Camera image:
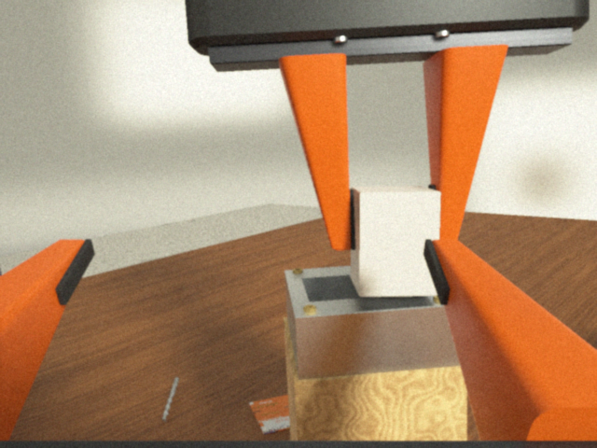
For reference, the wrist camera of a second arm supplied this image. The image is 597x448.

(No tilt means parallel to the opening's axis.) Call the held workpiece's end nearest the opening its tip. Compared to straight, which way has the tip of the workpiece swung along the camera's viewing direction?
Toward the camera
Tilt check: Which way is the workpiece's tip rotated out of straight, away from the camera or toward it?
The tip is rotated 2.1° toward the camera.
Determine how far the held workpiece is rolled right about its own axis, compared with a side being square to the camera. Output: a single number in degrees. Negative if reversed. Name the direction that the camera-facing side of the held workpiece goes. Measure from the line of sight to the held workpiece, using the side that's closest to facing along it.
+11.0
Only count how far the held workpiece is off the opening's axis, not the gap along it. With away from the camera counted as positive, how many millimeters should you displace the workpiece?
9.7 mm
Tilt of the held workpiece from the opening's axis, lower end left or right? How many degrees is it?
2.1 degrees left
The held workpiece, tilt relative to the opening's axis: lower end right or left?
Left
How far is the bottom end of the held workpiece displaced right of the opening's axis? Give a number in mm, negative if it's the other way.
+17.6
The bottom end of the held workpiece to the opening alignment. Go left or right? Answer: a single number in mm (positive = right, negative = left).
-17.6
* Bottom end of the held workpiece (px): [391, 286]
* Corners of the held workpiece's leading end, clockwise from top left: [350, 278], [418, 277], [437, 295], [359, 297]
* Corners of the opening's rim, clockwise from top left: [301, 278], [375, 272], [395, 295], [309, 302]
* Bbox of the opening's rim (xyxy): [301, 272, 395, 302]
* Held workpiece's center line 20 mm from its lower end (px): [391, 233]
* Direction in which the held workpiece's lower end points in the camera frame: [0.01, 0.99, 0.15]
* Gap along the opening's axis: 2.7 mm
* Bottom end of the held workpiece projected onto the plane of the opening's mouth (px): [391, 293]
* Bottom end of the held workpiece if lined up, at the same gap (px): [344, 279]
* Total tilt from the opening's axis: 3.0 degrees
